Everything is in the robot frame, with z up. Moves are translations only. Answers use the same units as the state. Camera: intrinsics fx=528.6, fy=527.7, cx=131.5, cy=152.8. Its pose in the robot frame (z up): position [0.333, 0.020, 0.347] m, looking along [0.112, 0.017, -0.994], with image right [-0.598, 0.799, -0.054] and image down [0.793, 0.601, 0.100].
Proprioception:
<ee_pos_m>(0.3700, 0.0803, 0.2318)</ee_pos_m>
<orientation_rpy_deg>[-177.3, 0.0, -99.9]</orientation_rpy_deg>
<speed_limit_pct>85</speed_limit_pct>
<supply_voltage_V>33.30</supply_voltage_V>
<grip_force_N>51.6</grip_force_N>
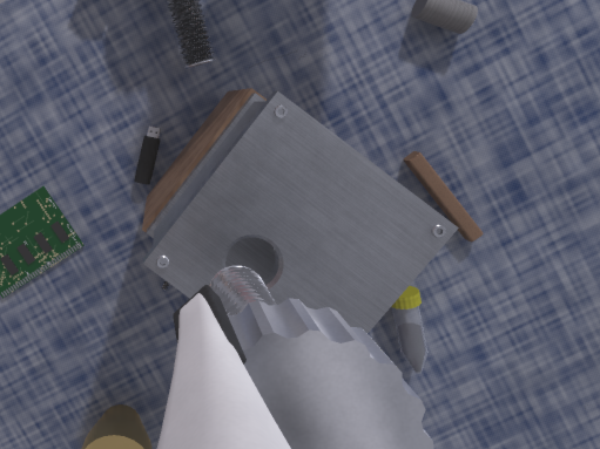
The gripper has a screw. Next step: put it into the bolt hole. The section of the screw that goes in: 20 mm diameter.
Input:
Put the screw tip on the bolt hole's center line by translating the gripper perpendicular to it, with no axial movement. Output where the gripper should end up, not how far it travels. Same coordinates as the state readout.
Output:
(0.3625, 0.0867, 0.2318)
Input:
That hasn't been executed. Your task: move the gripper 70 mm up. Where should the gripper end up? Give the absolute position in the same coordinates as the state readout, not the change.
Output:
(0.3700, 0.0803, 0.3018)
